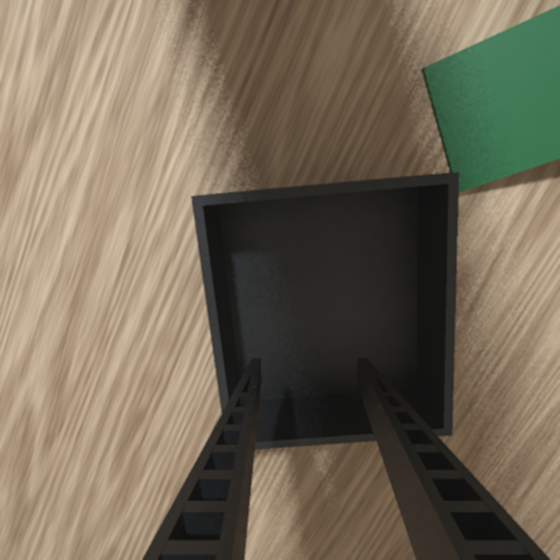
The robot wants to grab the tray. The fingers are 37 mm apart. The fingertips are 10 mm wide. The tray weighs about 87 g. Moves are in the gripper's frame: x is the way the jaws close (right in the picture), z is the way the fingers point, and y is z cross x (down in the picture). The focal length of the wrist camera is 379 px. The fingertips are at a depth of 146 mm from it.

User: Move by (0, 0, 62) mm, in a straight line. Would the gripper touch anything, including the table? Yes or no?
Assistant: Yes
